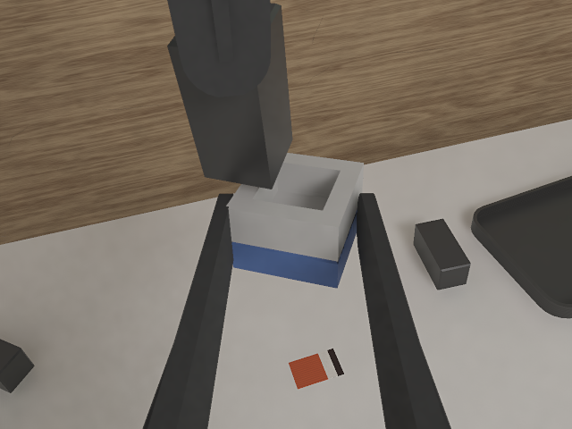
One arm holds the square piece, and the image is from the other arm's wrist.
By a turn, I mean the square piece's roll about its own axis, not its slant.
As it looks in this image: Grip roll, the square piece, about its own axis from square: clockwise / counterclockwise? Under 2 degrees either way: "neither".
Clockwise
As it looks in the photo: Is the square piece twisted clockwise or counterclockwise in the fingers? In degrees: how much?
Clockwise, 25.5 degrees
